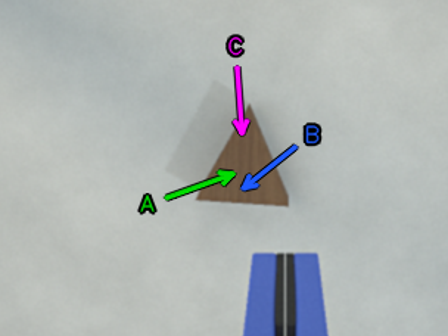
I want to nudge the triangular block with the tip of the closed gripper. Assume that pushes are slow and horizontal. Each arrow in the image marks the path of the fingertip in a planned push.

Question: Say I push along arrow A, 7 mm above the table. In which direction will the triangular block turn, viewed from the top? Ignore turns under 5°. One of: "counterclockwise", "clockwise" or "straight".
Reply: counterclockwise
